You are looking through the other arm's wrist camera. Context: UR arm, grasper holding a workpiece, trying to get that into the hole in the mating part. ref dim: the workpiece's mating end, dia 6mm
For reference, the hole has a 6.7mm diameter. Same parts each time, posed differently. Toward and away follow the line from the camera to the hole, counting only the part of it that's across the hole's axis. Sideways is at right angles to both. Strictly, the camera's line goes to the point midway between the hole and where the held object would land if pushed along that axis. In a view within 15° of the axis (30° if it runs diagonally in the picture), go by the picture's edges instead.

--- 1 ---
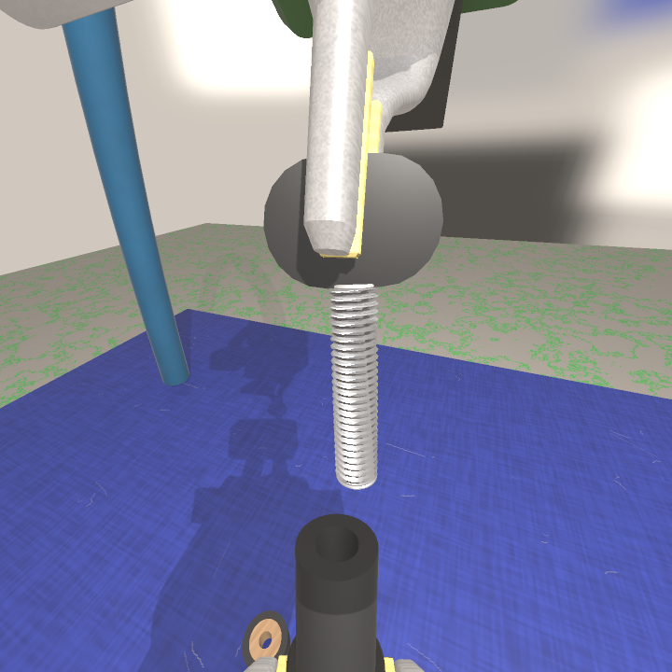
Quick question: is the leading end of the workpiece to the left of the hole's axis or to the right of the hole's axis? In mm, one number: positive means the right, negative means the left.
2.7
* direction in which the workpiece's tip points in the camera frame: [0.03, 0.96, 0.26]

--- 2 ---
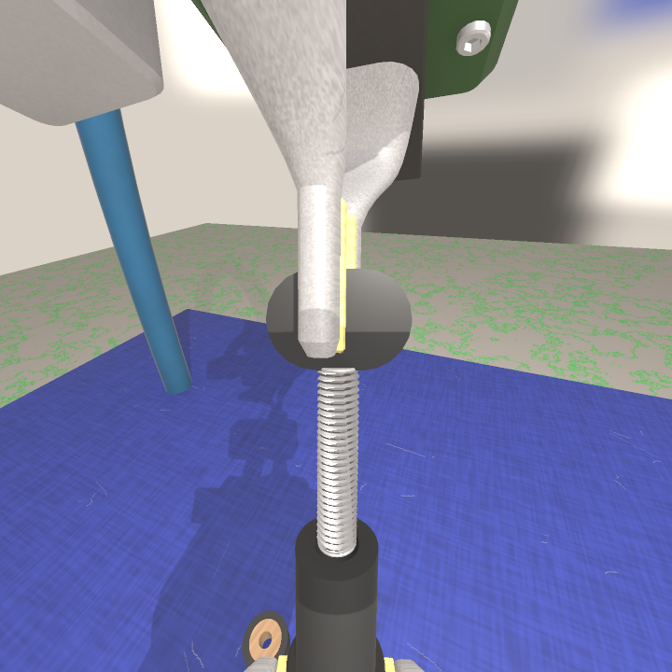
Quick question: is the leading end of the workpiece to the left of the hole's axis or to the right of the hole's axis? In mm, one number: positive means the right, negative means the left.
0.0
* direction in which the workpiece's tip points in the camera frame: [-0.01, 0.99, 0.11]

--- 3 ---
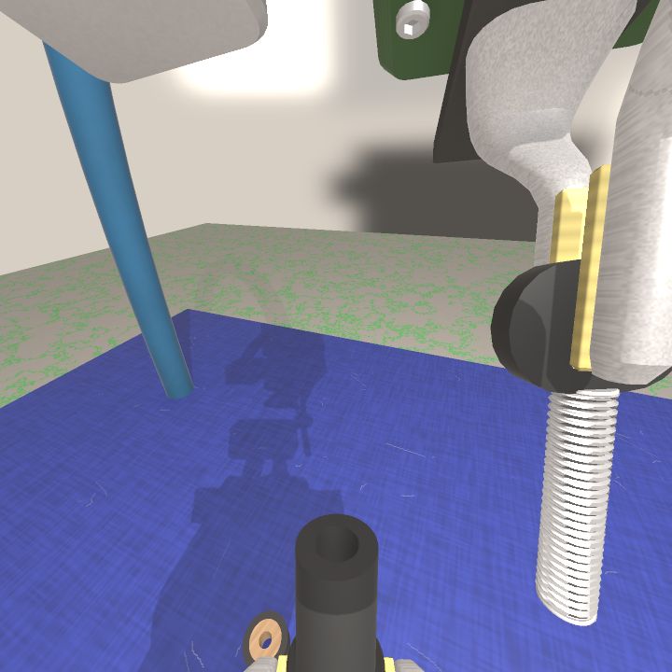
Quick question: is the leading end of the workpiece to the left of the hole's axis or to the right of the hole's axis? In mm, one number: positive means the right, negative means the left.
28.7
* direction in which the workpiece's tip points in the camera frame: [0.03, 0.99, 0.14]

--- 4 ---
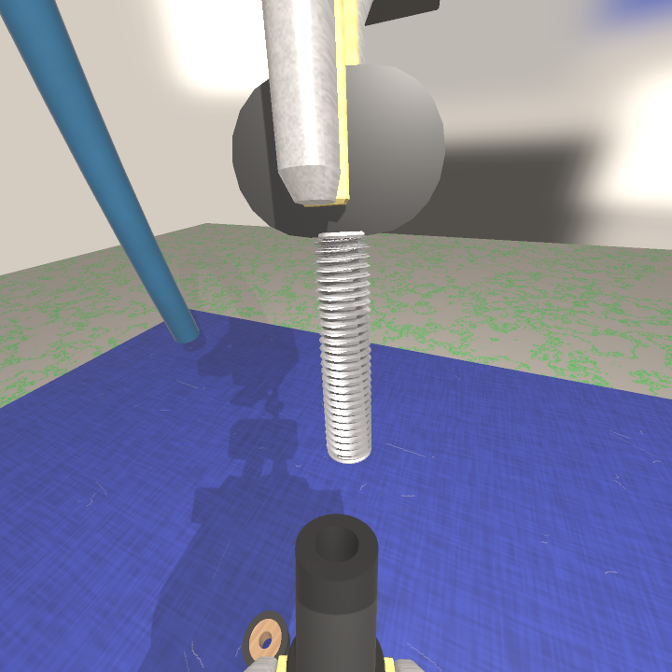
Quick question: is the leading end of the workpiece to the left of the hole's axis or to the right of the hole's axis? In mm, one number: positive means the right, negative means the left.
1.6
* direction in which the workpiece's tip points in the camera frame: [0.05, 0.95, 0.32]
